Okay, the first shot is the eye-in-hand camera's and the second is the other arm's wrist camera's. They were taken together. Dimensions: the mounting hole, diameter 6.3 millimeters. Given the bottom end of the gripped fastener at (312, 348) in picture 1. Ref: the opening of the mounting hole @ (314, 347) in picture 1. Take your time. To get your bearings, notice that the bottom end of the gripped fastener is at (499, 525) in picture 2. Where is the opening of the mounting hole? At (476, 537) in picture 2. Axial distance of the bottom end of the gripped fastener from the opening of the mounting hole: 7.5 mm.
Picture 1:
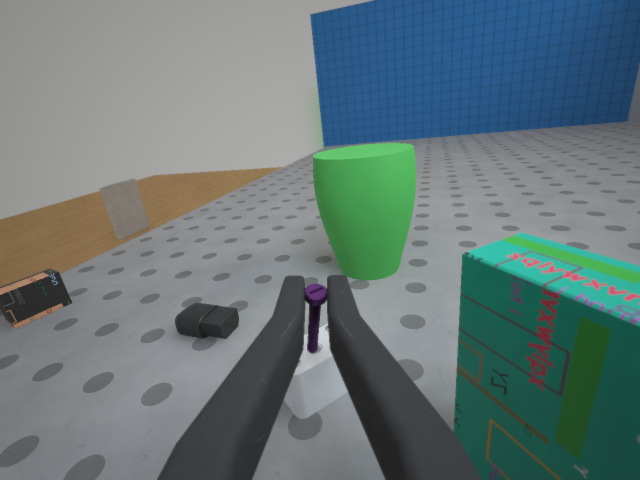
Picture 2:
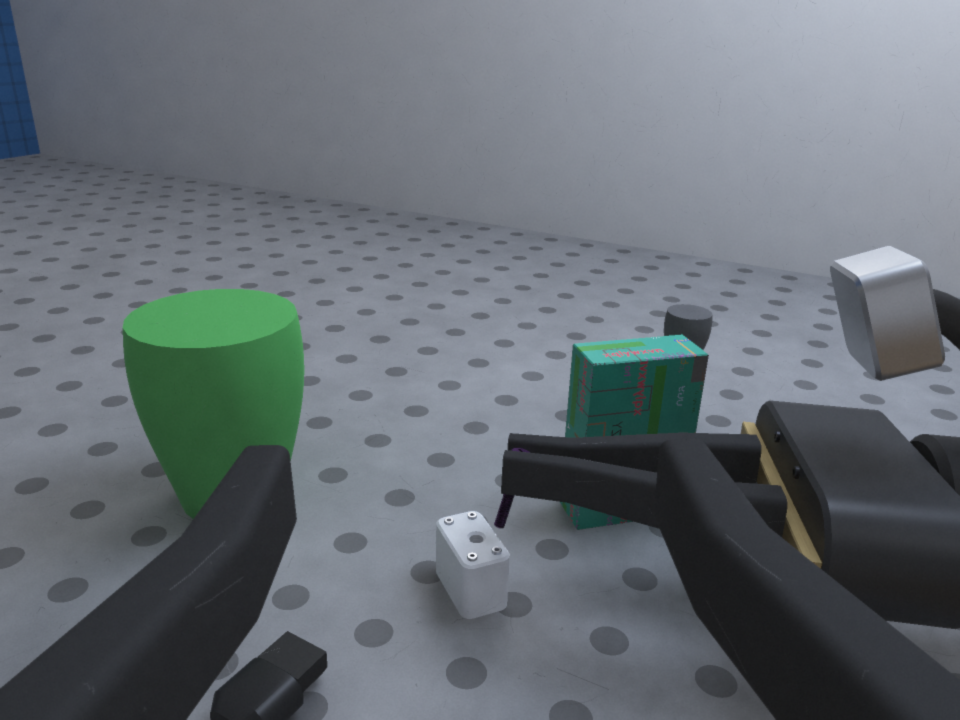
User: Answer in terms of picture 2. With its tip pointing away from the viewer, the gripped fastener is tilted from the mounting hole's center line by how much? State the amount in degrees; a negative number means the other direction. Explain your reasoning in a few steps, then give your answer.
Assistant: If it were straight, the gripped fastener would be seen about 54° from end-on
It's seen about 62° from end-on
Its rear end leans 62 - 54 = 8° away from the viewer, so its tip points toward the viewer
=> -8
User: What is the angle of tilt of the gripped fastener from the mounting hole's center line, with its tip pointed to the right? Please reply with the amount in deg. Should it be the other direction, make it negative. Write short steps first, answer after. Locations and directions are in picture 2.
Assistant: Tip at (499, 525)
10 mm back along its center line: (505, 505)
If it were straight, that would be at (499, 506)
The difference has a component of 5.5 px to the right
At about 2.32 px/mm, that's 5.5 / 2.32 = 2.4 mm
Its rear end leans asin(2.4 / 10) = 14° that way, so its tip points to the left
=> -14
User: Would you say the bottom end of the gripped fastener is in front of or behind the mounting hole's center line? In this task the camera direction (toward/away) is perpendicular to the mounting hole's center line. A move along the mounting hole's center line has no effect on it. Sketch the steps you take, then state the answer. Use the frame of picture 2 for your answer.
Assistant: Picture 2: tip at (499, 525), mounting hole at (476, 537)
Picture 1: tip at (312, 348), mounting hole at (314, 347)
Let g be the gap along the axis, d the offset away from picture 2's camera, and s the offset to the right in picture 2
s ≈ 9.8 mm
In picture 2 it looks 5.1 mm out along the axis: 0.8 g + 0.6 d - 0.01 s = 5.1
In picture 1 it looks -1.0 mm across the axis (right is positive): 1.0 d + 0.03 s = -1.0
Solving: g = 7.5 mm, d = -1.3 mm
=> In front
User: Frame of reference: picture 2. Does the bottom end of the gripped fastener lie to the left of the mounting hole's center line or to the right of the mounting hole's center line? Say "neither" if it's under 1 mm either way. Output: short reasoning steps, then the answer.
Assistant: Tip at (499, 525), mounting hole at (476, 537)
Gap along the axis ≈ 7.5 mm
Pushed straight in, it lands at (498, 539)
Its miss has a component of 22.1 px to the right
Scale that way ≈ 2.27 px/mm
Offset = 22.1 / 2.27 = 9.7 mm
=> Right
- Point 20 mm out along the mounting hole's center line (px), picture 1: (309, 313)
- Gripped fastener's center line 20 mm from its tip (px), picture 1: (314, 318)
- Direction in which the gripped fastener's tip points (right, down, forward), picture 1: [-0.05, 0.83, 0.56]
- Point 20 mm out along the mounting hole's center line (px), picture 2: (477, 499)
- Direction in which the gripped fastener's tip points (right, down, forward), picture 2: [-0.27, 0.92, 0.28]
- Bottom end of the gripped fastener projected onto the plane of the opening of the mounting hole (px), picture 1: (314, 361)
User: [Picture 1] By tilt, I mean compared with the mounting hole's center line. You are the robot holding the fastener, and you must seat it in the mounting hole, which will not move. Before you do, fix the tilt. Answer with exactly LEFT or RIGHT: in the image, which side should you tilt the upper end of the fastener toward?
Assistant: LEFT
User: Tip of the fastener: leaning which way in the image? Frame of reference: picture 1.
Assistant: Left
